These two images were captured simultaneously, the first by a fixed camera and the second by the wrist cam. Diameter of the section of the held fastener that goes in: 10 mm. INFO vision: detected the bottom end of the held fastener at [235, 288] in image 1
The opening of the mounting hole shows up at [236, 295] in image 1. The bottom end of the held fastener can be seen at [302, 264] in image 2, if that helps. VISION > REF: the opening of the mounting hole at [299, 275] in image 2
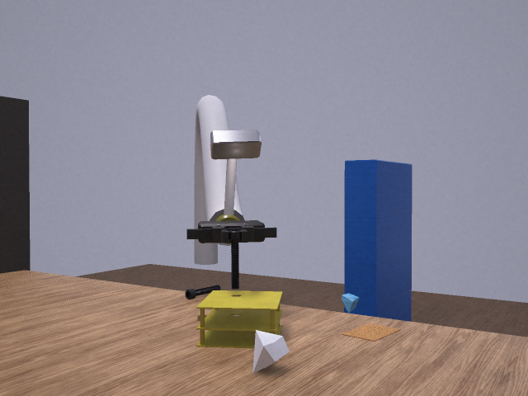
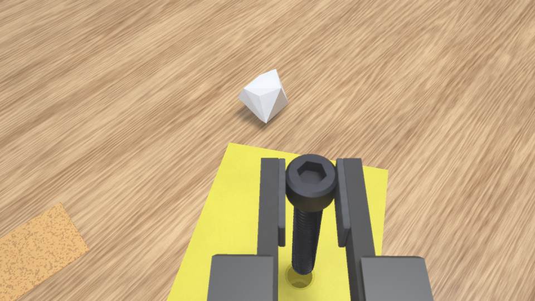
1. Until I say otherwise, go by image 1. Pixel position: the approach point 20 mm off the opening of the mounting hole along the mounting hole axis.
[236, 278]

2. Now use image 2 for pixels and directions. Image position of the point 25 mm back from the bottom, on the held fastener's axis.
[305, 238]

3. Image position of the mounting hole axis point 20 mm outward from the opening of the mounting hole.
[301, 256]

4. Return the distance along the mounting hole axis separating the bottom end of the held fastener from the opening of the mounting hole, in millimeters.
8.7

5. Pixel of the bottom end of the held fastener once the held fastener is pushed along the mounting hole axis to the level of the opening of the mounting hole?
[302, 271]

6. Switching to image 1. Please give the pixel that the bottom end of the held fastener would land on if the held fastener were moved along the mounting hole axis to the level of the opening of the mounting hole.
[235, 295]

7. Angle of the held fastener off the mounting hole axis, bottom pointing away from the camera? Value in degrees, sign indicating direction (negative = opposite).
0

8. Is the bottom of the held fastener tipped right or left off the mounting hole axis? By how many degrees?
1° right

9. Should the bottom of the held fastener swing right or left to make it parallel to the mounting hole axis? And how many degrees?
1° left

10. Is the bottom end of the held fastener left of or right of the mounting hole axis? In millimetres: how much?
1.0 mm left

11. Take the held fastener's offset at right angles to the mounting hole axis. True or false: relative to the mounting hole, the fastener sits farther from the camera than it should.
False

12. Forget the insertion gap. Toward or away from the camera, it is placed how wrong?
Too much toward the camera

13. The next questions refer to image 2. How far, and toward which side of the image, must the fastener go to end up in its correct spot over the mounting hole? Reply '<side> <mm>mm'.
left 1.0mm

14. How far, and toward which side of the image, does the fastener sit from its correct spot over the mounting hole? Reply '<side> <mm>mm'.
right 1.0mm
